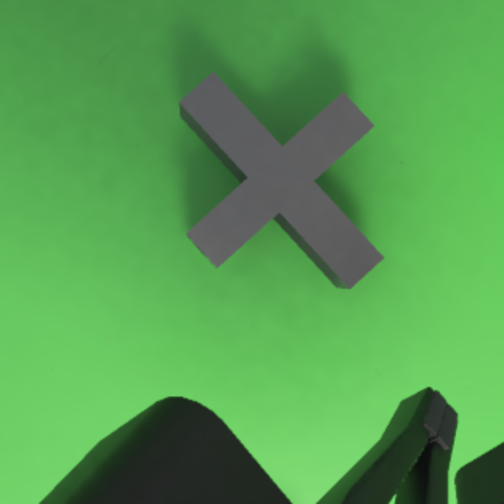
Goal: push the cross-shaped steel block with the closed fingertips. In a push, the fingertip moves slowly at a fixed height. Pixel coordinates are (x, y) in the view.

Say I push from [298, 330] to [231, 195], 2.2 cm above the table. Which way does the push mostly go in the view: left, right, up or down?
up

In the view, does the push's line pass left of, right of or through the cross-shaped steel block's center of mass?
Left of it

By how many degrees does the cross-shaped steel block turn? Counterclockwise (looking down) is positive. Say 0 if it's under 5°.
-28
